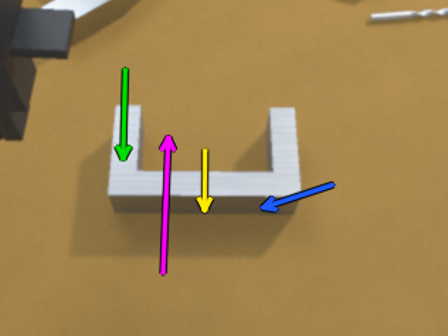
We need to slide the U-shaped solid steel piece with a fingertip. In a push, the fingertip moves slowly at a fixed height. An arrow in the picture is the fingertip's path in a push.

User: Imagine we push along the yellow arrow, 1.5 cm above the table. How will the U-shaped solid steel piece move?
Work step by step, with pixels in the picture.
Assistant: The push goes from [205, 150] to [204, 210].
In the picture, it goes mostly down.
The center of mass is at [204, 173].
The push's line passes through the center of mass.
Pushing down, through the center of mass, slides it with almost no turn.
Answer: It slides along with almost no turn.
